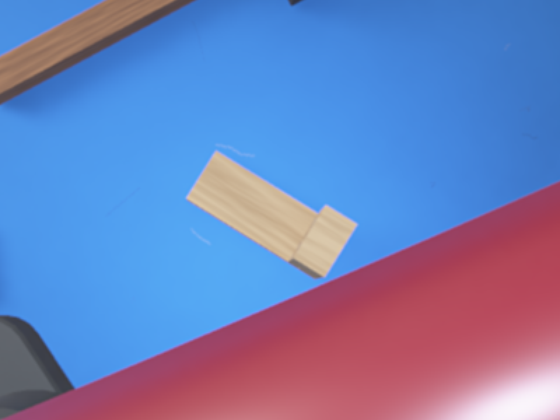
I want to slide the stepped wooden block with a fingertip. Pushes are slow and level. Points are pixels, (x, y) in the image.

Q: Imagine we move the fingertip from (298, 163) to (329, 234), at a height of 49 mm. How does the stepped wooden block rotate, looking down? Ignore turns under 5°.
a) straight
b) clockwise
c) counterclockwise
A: b
